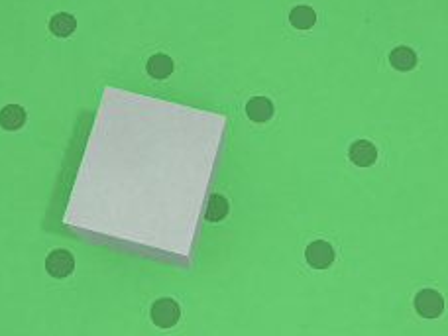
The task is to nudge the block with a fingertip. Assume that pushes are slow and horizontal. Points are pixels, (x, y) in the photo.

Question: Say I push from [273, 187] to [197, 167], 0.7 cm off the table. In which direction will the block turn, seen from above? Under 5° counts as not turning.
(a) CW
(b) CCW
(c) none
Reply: b
